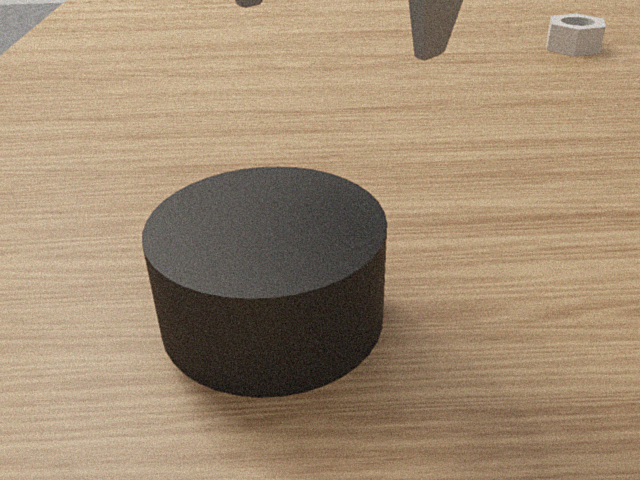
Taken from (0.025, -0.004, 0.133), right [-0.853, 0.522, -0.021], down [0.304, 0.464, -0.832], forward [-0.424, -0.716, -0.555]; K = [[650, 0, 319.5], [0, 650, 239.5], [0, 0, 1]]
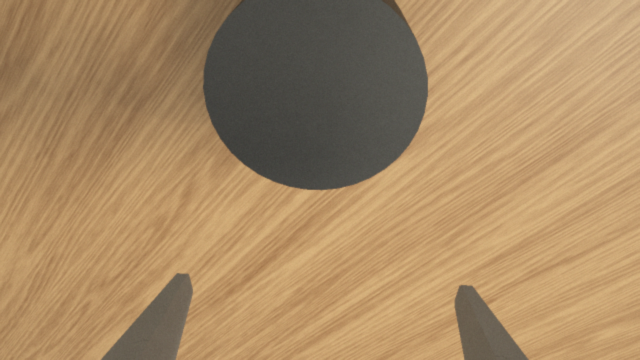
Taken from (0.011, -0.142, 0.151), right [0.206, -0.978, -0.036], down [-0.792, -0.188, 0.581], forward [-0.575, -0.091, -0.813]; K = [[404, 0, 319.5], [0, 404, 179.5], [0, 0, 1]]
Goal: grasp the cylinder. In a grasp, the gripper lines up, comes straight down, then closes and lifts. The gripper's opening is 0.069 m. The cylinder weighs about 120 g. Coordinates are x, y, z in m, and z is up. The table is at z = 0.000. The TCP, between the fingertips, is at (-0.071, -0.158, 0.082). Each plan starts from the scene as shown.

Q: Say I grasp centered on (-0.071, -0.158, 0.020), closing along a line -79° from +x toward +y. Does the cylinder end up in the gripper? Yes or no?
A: No

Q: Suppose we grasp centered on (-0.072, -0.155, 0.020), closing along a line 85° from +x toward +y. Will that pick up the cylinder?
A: No.
